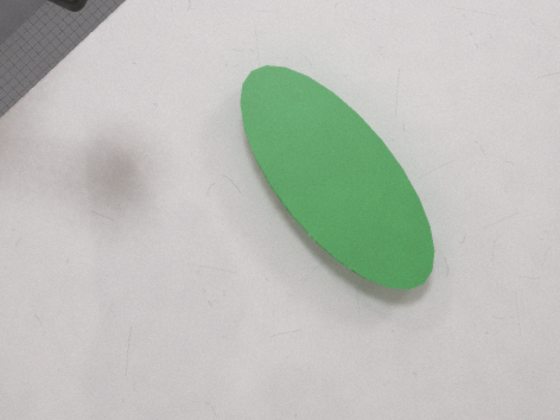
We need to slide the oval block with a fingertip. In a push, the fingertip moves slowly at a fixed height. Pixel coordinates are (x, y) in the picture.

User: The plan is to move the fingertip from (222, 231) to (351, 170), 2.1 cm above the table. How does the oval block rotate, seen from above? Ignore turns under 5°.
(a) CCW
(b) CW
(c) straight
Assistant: c
